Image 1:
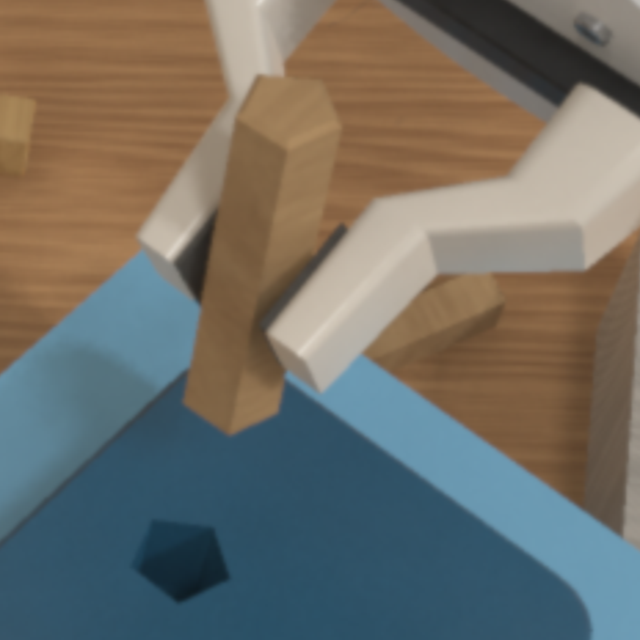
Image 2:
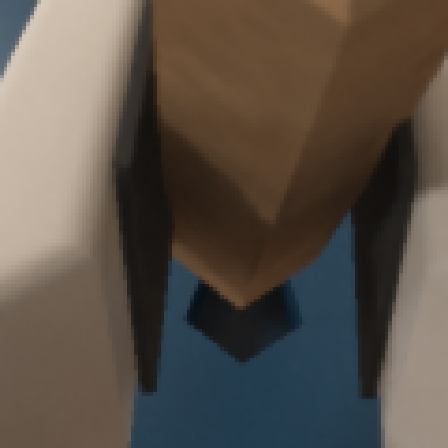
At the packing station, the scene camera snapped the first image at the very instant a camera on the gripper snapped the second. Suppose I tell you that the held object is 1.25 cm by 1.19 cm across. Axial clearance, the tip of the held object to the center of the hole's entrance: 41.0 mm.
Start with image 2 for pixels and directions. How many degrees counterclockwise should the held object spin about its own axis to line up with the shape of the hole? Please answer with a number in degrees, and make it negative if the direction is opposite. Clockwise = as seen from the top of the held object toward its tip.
0.0
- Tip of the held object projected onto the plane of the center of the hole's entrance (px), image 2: (239, 306)
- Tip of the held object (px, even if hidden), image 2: (243, 234)
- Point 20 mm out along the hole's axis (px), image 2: (246, 274)
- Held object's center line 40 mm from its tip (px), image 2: (291, 52)
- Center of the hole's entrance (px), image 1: (181, 559)
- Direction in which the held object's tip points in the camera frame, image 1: [0.00, 0.63, 0.78]
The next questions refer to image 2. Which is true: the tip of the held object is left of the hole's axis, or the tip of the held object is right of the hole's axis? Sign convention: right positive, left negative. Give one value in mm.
-0.6
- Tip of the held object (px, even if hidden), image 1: (229, 399)
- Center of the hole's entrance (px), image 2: (244, 303)
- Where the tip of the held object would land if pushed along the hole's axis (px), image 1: (185, 559)
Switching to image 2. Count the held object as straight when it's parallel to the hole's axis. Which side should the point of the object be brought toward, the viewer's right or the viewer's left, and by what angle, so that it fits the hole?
The viewer's right, 2.7°
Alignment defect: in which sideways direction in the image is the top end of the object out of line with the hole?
Right
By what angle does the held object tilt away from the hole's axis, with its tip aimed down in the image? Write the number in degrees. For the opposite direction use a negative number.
-0.3
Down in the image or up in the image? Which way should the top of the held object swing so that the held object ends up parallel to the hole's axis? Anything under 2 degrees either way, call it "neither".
neither
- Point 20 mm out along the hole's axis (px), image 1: (201, 484)
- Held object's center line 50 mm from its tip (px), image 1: (280, 151)
